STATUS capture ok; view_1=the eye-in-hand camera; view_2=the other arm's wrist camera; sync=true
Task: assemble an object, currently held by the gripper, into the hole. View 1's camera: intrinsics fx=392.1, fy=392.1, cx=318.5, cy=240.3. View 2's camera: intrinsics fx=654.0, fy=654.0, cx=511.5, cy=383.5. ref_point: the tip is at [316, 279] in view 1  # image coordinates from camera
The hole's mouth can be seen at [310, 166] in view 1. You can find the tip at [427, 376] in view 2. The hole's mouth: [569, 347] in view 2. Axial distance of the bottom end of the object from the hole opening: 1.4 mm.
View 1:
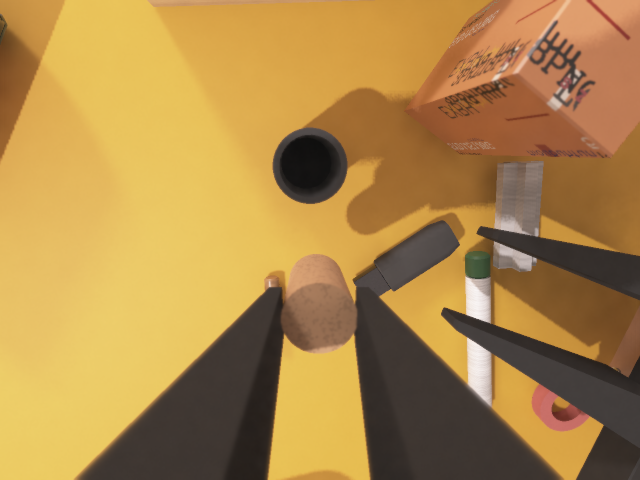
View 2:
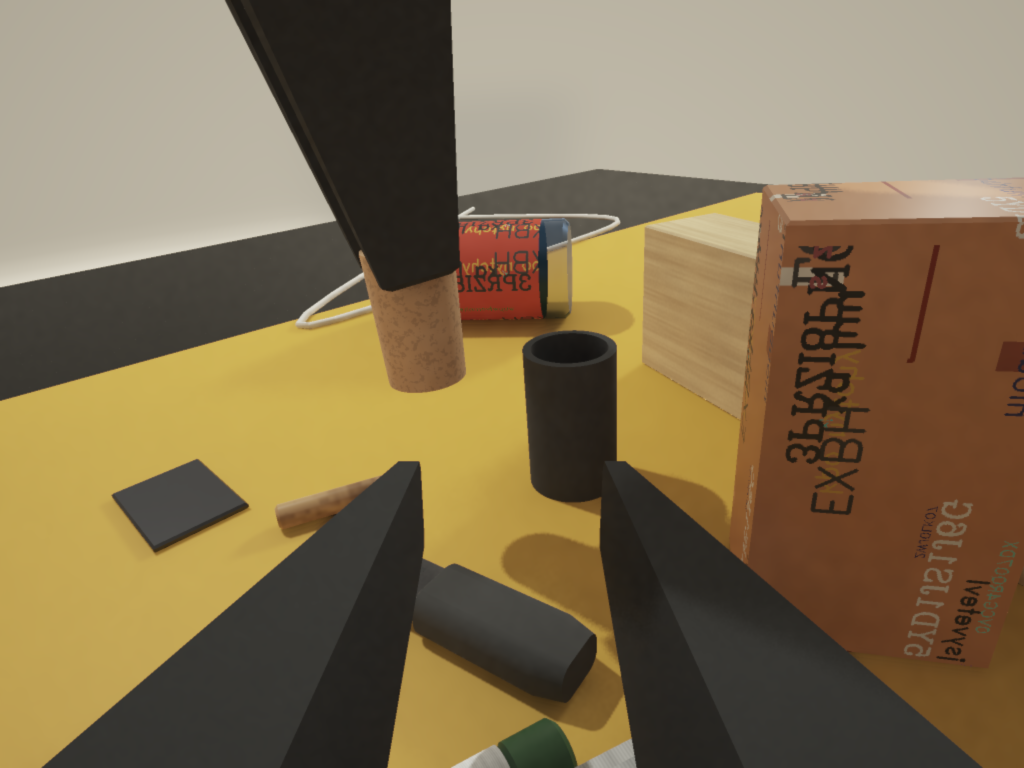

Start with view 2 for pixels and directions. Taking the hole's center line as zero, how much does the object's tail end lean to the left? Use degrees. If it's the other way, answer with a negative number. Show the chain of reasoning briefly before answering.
Tip at [427, 376]
20 mm back along its center line: [414, 293]
If it were straight, that would be at [416, 293]
The difference has a component of 2.8 px to the left
At about 4.59 px/mm, that's 2.8 / 4.59 = 0.6 mm
Its tail end leans asin(0.6 / 20) = 2° that way, so its tip points to the right
Answer: +2
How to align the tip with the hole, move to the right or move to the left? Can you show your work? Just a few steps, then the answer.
Tip at [427, 376], hole at [569, 347]
Gap along the axis ≈ 1.4 mm
Pushed straight in, it lands at [428, 382]
Its miss has a component of 142.7 px to the left
Scale that way ≈ 4.13 px/mm
Offset = 142.7 / 4.13 = 34.6 mm
Answer: right
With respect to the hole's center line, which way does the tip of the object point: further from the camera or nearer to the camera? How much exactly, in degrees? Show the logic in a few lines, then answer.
Tip at [427, 376]
20 mm back along its center line: [414, 293]
If it were straight, that would be at [416, 293]
The difference has a component of 0.8 px further from the camera
At about 1.46 px/mm, that's 0.8 / 1.46 = 0.5 mm
Its tail end leans asin(0.5 / 20) = 1° that way, so its tip points nearer to the camera
Answer: 1 deg nearer
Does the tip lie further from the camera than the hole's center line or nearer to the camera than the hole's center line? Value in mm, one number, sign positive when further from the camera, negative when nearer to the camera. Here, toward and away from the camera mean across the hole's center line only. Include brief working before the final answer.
Tip at [427, 376], hole at [569, 347]
Gap along the axis ≈ 1.4 mm
Pushed straight in, it lands at [428, 382]
Its miss has a component of 23.0 px nearer to the camera
Scale that way ≈ 1.68 px/mm
Offset = 23.0 / 1.68 = 13.7 mm
Answer: -13.7
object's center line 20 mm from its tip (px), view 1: [318, 303]
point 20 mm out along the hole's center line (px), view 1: [314, 169]
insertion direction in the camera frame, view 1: [-0.07, -0.22, 0.97]
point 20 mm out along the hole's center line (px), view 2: [566, 270]
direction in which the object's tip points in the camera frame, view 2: [0.10, 0.91, 0.41]
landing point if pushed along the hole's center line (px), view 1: [315, 278]
